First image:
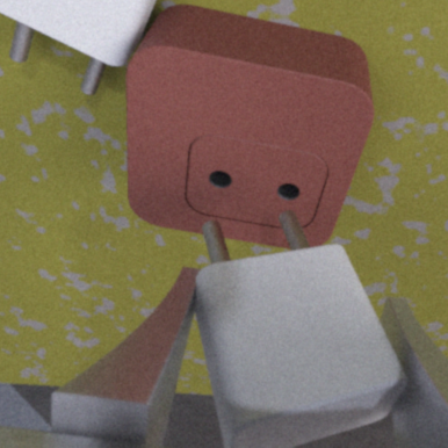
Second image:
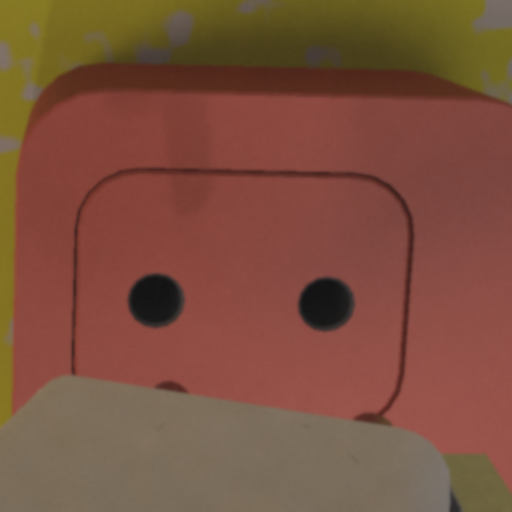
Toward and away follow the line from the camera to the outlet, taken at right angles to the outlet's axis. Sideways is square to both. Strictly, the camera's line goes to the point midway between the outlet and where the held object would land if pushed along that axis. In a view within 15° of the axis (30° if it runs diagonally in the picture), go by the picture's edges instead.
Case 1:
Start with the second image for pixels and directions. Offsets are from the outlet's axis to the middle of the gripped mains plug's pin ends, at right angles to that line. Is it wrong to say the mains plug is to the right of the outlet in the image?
Yes
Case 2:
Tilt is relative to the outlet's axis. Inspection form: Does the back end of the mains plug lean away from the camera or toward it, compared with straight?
The back end leans 10.2° toward the camera.
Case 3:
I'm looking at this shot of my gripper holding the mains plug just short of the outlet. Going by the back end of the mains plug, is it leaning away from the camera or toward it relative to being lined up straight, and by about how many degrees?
Toward the camera, 10.2°
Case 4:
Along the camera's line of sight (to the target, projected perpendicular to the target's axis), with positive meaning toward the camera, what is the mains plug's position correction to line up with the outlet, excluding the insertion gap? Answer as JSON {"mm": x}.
{"mm": 4.3}
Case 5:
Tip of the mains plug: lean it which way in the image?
Left
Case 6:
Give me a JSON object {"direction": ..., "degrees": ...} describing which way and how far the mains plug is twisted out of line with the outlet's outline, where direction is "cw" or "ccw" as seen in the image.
{"direction": "ccw", "degrees": 1.7}
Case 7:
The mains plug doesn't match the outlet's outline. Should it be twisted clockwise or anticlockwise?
clockwise
